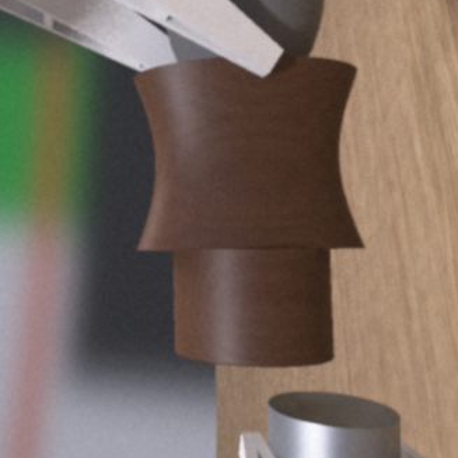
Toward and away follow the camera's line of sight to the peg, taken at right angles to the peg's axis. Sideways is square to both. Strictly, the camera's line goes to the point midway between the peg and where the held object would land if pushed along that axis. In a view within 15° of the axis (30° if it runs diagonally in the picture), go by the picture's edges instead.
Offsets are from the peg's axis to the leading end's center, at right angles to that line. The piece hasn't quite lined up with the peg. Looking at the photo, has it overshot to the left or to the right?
It has overshot to the left.
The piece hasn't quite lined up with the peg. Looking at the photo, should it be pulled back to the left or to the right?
It should be pulled back to the right.
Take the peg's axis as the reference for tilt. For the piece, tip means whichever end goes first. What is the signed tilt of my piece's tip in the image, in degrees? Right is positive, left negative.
2°
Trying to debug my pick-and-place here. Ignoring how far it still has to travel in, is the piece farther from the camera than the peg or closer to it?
Farther
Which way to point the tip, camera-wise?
Away from the camera.
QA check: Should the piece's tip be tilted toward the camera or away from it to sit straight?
The tip should be tilted 3° away from the camera.
